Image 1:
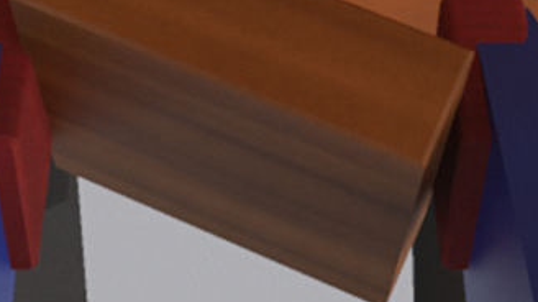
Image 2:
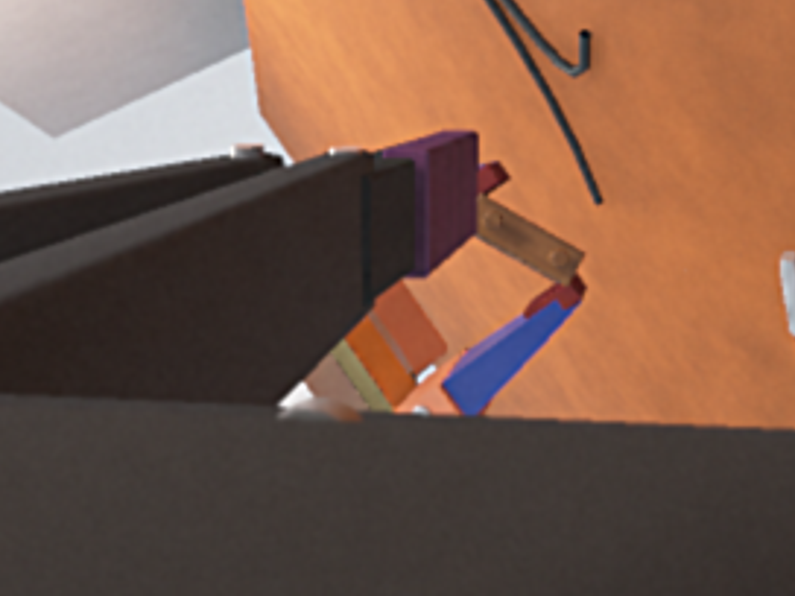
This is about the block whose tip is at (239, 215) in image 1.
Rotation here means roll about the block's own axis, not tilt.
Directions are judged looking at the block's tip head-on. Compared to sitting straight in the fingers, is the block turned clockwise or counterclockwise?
counterclockwise

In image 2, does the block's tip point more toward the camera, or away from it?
toward

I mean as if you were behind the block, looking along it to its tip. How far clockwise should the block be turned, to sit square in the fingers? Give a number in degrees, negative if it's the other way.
-25

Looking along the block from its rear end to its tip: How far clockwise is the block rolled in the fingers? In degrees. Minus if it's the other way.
25
